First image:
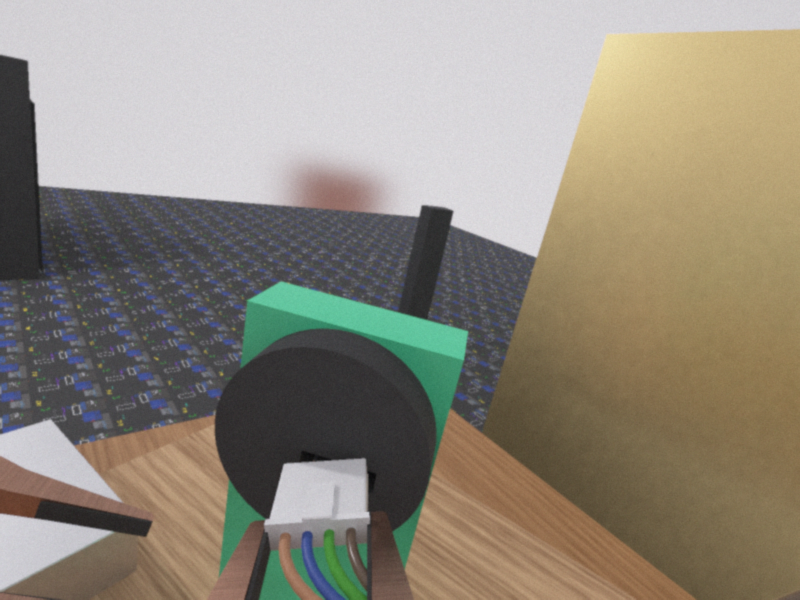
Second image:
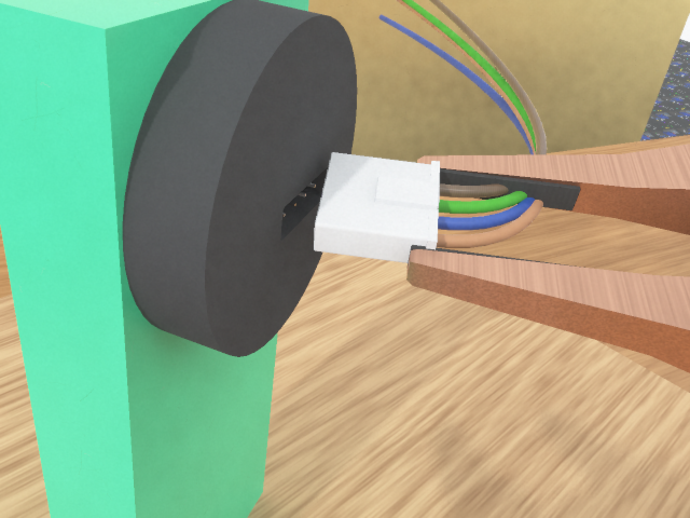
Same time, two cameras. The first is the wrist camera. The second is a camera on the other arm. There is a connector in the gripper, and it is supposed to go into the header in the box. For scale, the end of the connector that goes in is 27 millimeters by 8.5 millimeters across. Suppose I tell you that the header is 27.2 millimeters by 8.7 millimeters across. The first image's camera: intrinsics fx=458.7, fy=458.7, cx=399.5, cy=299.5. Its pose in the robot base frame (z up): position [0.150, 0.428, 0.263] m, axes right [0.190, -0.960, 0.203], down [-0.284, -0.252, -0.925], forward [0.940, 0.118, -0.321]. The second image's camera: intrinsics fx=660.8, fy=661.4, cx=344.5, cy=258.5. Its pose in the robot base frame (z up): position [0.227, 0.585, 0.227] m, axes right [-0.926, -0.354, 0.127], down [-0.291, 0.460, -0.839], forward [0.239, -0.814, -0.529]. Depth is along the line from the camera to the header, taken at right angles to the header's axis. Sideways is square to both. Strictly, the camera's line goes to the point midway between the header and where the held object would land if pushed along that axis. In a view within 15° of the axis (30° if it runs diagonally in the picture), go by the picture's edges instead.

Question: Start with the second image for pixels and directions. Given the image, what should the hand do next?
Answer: Tilt the connector's back end 9° toward the bottom of the picture and 12° toward the viewer, pivoting on its leading end. Roll it 13° clockwise, as seen from its back end. Shift the connector 2 mm toward the bottom of the picture and 4 mm away from the viewer. Then slide it straight in.
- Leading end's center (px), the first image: (326, 471)
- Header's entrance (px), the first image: (336, 472)
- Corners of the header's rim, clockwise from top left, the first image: (301, 450), (377, 473), (372, 494), (298, 470)
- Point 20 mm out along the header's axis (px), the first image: (315, 514)
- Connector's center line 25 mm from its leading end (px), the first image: (318, 530)
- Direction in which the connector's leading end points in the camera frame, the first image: [-0.07, -0.30, 0.95]
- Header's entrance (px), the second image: (306, 201)
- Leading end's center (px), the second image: (322, 199)
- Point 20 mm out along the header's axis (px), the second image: (384, 224)
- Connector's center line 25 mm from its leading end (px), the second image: (429, 213)
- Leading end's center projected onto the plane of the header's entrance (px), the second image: (303, 193)
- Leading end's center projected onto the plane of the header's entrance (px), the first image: (331, 462)
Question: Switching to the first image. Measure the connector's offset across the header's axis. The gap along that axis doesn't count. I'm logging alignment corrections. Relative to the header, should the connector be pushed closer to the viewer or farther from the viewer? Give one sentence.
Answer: It should be pushed farther from the viewer.
